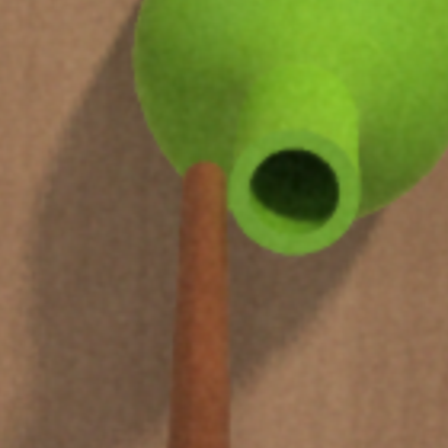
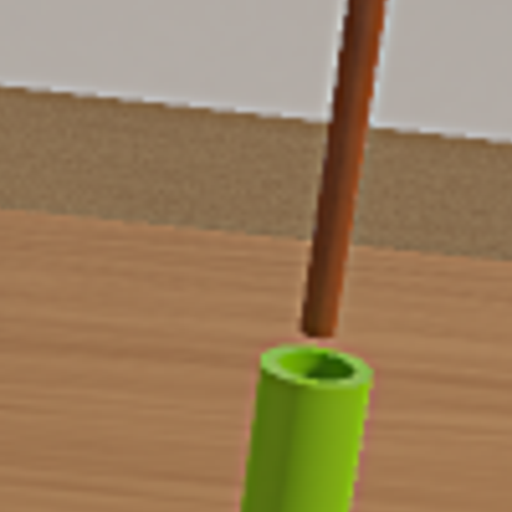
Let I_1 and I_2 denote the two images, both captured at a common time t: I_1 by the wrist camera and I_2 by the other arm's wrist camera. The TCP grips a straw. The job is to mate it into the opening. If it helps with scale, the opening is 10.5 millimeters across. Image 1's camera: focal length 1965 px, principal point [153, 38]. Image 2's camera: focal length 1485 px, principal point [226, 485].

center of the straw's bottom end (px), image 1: [204, 182]
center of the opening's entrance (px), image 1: [294, 192]
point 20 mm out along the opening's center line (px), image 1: [290, 250]
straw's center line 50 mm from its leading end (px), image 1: [200, 355]
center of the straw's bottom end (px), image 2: [317, 331]
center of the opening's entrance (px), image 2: [316, 365]
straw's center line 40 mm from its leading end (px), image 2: [361, 40]
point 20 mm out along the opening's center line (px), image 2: [338, 219]
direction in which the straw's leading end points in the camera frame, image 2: [-0.11, 0.87, 0.48]
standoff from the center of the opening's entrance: 1.2 mm
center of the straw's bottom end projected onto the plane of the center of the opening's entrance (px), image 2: [315, 340]
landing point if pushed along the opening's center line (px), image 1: [205, 179]
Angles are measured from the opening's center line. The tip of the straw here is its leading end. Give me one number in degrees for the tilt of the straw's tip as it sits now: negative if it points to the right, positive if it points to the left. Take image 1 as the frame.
+3°
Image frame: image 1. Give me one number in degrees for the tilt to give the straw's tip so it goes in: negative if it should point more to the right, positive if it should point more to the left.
-3°
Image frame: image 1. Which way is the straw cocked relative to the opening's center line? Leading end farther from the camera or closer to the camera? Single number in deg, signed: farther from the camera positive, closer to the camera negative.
0
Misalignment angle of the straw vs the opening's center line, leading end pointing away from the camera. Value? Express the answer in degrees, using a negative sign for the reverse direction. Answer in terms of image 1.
0
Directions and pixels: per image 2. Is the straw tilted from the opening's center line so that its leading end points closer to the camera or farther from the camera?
farther
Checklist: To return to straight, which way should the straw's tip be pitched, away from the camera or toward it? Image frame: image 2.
The tip should be pitched 3° toward the camera.
